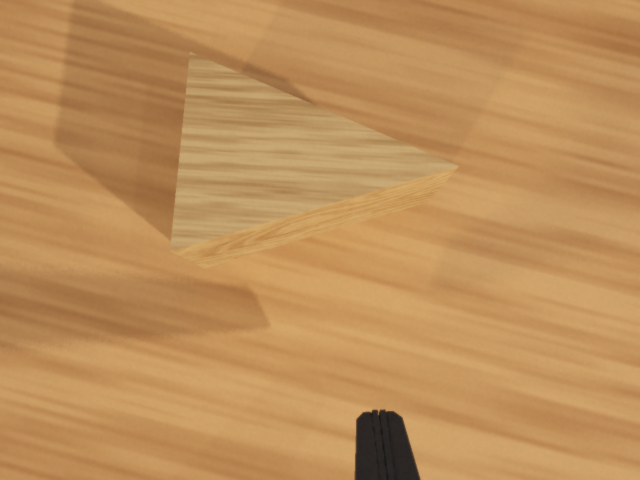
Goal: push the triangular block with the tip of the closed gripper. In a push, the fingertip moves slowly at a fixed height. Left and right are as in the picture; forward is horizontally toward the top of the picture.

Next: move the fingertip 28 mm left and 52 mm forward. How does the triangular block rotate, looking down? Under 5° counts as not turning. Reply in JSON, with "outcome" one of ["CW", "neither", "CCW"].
{"outcome": "CW"}

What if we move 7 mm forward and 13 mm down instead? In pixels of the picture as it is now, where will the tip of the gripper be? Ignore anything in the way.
(371, 375)

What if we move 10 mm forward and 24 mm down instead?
(367, 358)

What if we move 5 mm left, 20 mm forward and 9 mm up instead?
(351, 308)
